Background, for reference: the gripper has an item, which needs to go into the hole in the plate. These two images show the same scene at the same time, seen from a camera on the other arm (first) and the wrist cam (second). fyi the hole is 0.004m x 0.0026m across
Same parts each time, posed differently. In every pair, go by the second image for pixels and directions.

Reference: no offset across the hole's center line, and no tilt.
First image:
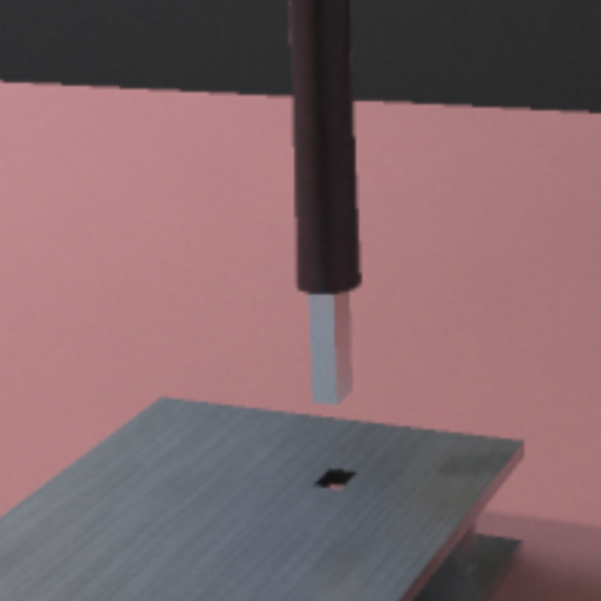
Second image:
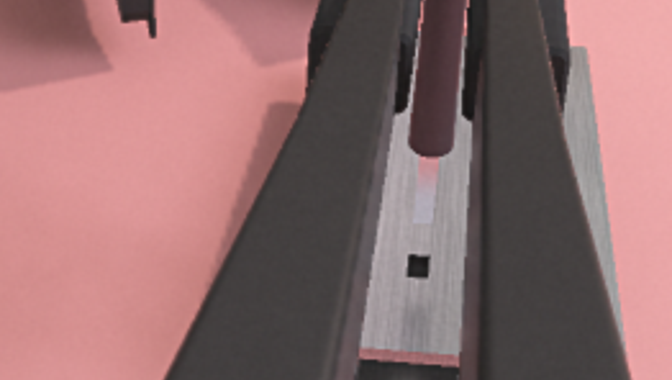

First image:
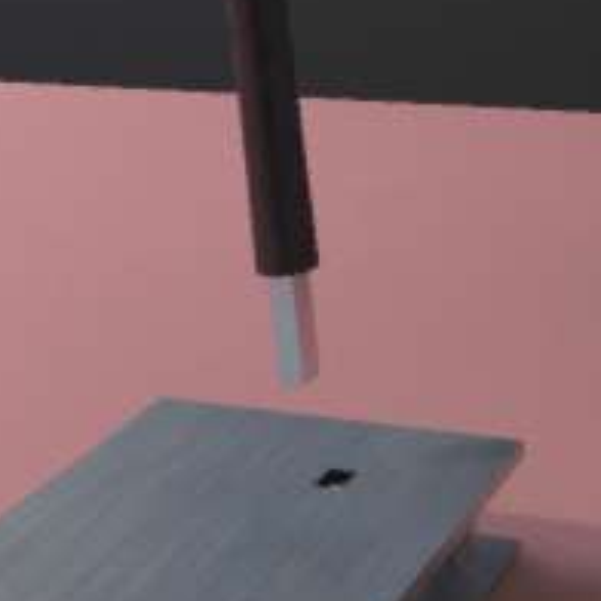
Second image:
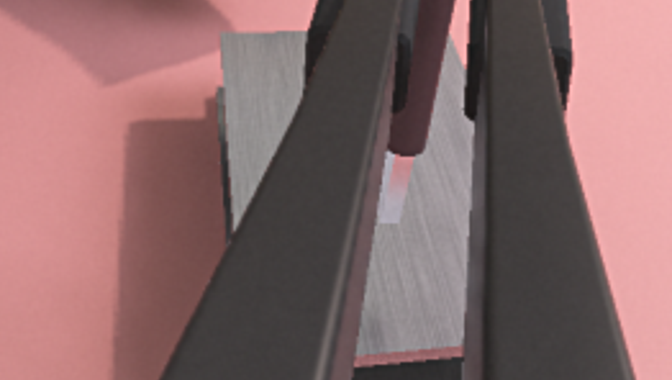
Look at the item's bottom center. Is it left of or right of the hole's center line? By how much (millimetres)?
Right, 3.6 mm

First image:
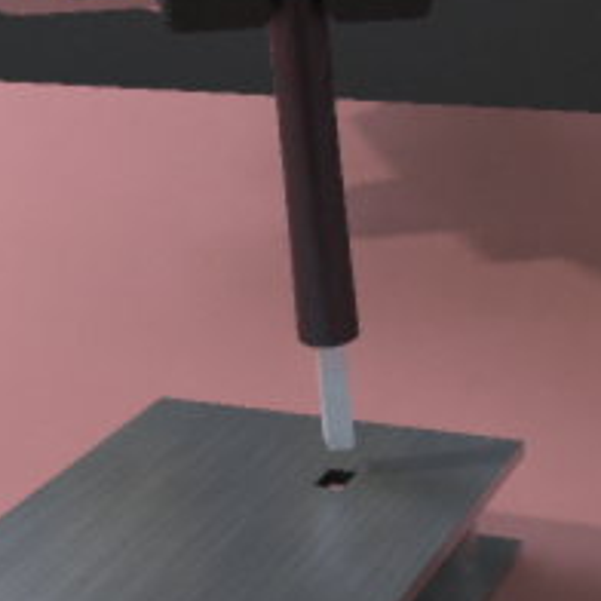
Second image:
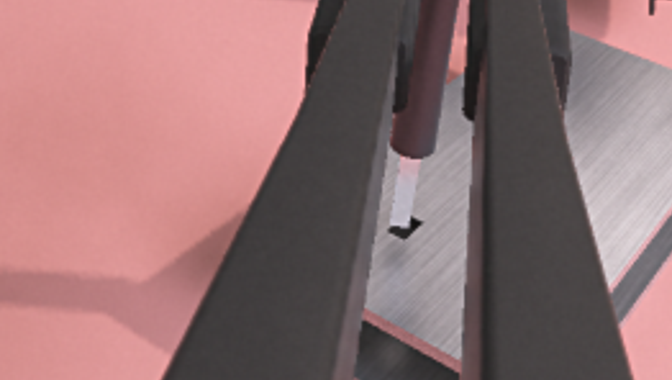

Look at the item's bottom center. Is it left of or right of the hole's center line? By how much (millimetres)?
Left, 0.7 mm

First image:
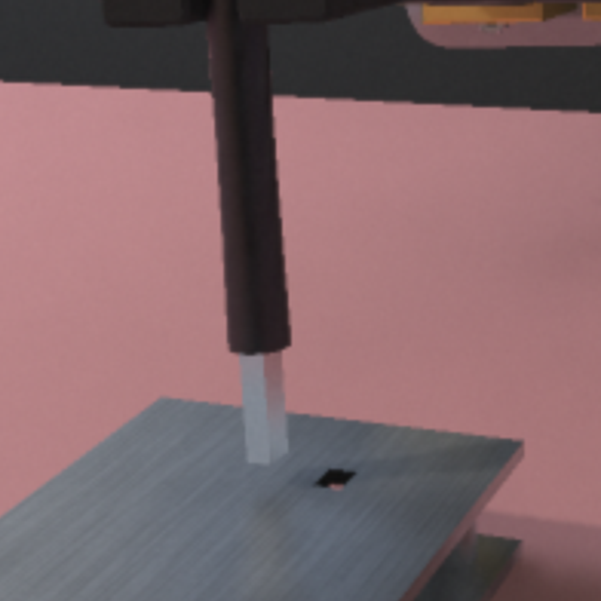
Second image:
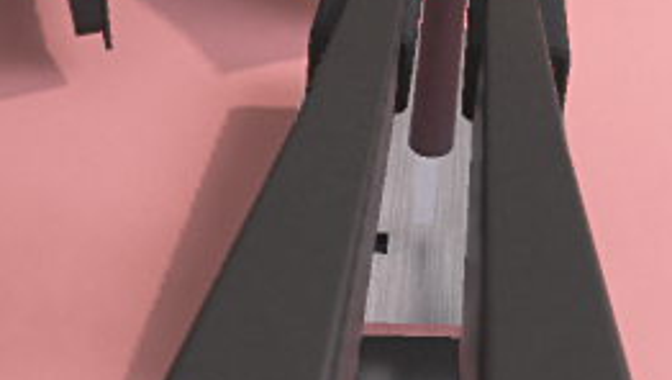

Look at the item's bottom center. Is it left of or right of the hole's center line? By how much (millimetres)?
Right, 5.6 mm

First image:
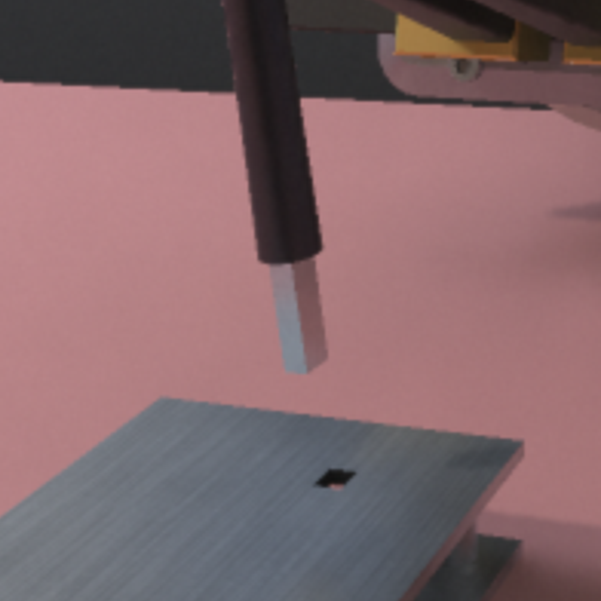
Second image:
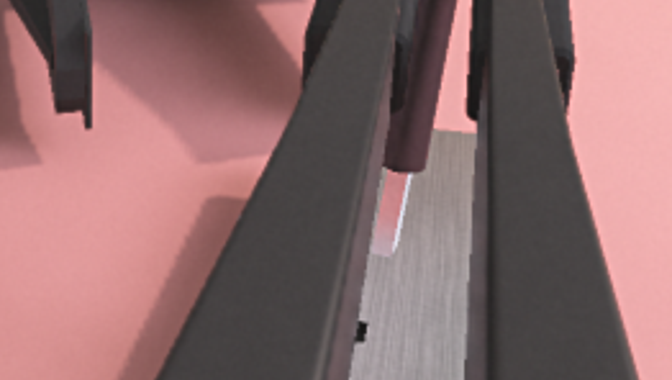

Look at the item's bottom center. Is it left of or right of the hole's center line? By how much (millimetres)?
Right, 2.4 mm

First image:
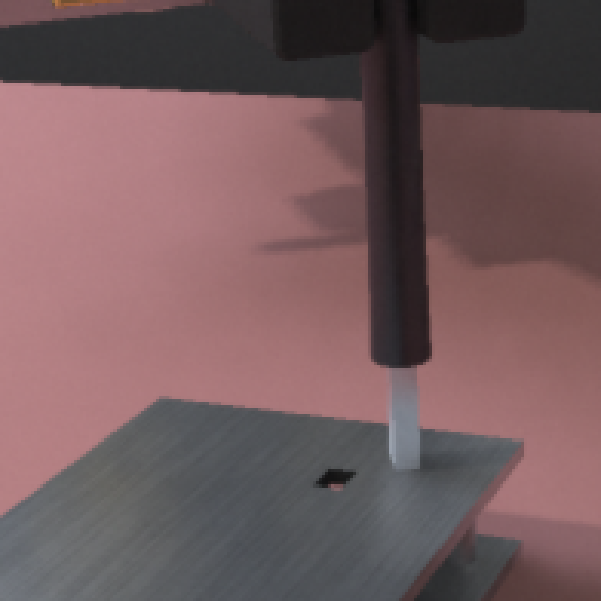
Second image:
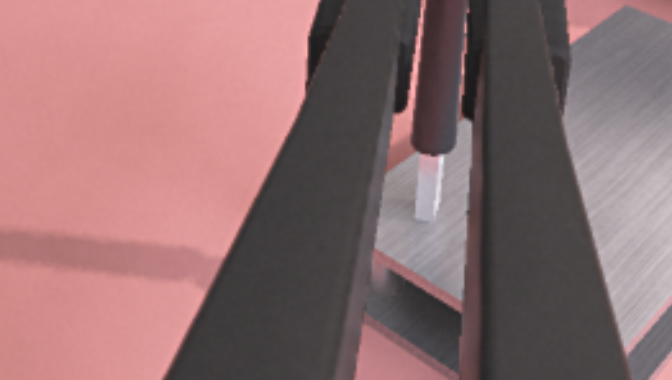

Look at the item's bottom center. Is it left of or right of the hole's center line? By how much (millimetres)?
Left, 7.0 mm
